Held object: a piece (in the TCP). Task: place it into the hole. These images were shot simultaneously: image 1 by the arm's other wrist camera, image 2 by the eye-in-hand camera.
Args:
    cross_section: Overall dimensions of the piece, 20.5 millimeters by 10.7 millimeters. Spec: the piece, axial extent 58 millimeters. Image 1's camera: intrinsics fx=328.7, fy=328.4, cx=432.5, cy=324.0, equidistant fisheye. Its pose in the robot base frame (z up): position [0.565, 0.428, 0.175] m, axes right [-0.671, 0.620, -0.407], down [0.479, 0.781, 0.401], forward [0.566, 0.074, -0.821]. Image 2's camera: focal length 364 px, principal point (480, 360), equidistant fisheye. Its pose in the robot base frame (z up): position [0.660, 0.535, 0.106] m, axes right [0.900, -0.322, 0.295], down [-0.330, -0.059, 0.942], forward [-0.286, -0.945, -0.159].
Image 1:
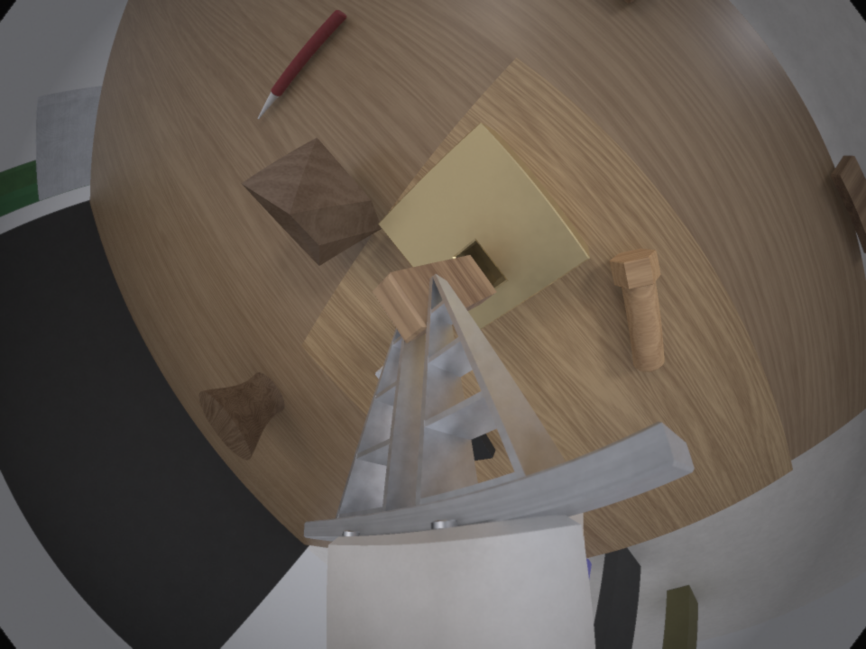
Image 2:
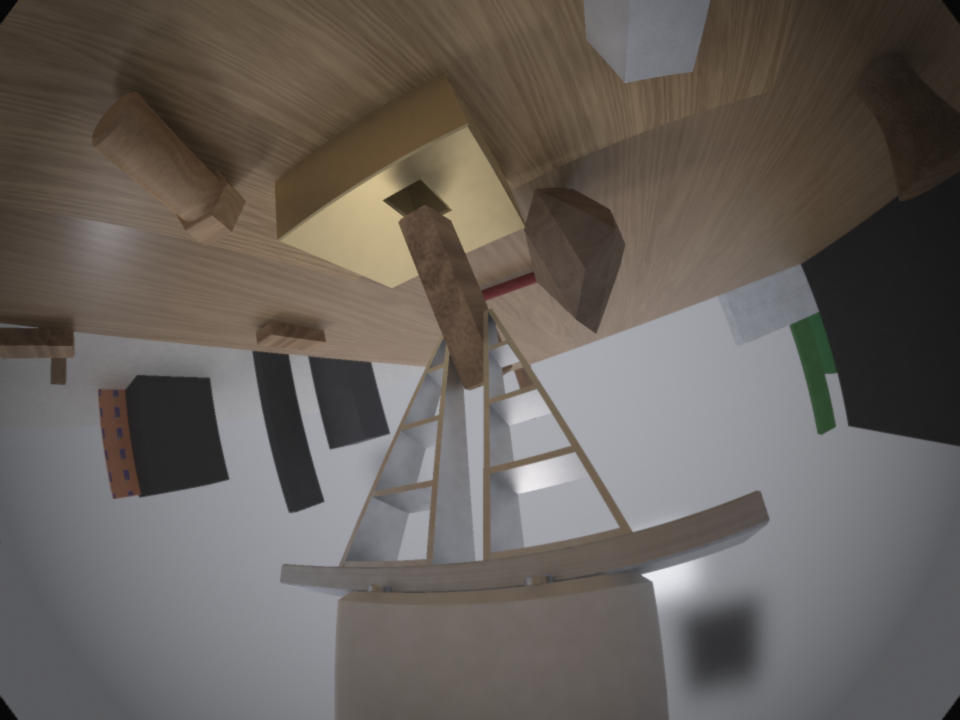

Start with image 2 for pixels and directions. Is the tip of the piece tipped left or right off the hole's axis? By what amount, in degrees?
5 degrees left
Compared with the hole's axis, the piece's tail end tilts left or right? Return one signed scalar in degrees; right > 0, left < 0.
+5
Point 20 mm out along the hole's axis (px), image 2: (433, 252)
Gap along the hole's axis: 8.3 mm
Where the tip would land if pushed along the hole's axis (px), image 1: (481, 274)
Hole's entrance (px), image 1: (479, 268)
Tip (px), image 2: (425, 218)
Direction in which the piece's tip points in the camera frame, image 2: [-0.38, -0.93, 0.00]
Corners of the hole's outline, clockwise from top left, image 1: (454, 257), (475, 240), (505, 280), (484, 295)
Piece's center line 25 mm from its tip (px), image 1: (449, 289)
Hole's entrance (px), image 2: (419, 205)
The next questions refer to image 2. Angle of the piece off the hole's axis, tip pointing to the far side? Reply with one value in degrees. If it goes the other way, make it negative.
-9
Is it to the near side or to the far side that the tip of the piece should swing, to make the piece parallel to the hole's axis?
Far side
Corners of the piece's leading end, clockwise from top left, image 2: (401, 218), (423, 205), (446, 218), (426, 229)
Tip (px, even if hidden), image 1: (476, 279)
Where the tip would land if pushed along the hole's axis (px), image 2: (419, 199)
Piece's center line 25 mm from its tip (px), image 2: (452, 284)
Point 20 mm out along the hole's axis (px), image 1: (466, 280)
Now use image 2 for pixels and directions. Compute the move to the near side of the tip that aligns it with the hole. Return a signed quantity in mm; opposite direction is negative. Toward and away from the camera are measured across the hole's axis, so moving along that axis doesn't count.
-3.1
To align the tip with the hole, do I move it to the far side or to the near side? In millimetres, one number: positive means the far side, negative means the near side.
+3.1
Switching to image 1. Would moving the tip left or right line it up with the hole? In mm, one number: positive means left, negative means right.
+0.7
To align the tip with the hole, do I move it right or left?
Left
